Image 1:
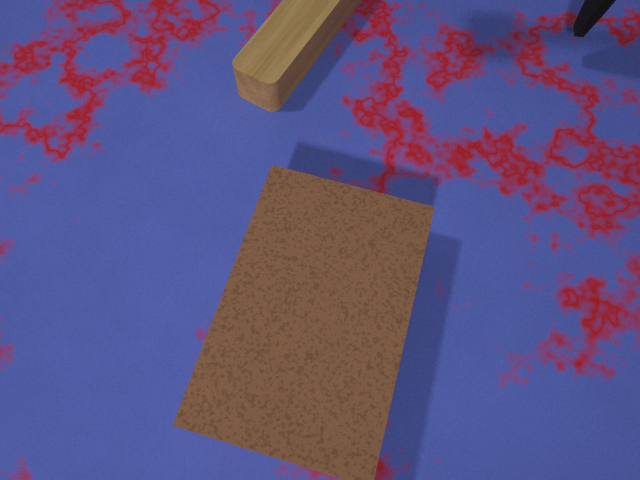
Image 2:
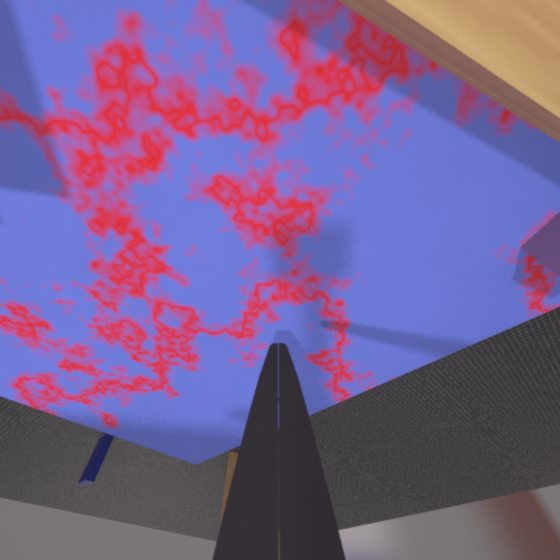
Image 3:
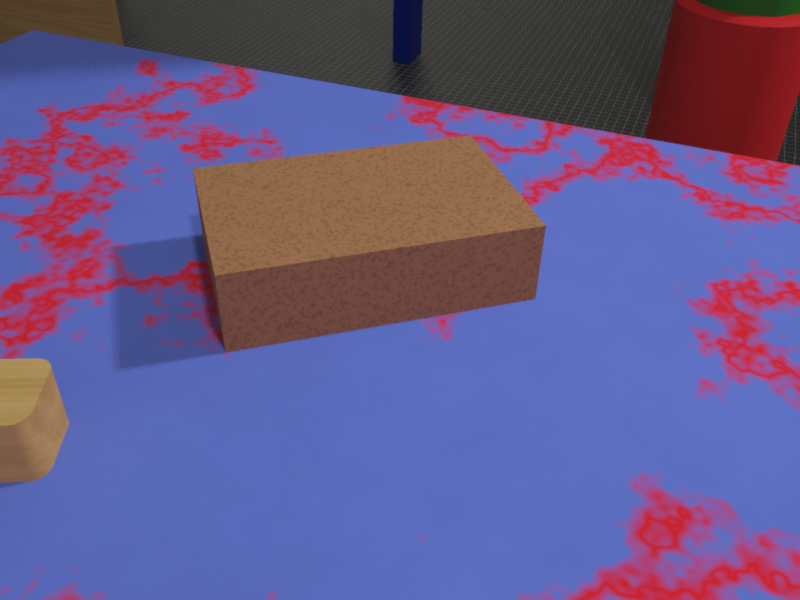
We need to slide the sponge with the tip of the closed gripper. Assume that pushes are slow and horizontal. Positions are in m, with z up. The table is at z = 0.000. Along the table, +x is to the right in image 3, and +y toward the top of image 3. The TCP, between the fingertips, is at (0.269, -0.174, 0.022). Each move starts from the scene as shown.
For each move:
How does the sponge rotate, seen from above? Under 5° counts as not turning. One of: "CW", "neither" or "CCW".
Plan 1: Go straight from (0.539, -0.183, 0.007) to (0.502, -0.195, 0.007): neither
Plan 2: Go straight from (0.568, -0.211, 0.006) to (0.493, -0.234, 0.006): CW
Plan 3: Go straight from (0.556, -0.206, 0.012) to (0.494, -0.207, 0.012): neither
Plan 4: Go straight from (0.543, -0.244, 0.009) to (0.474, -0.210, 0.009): CCW
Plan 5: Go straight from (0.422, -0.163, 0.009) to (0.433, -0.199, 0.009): CCW
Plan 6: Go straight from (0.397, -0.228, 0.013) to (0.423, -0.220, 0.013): neither
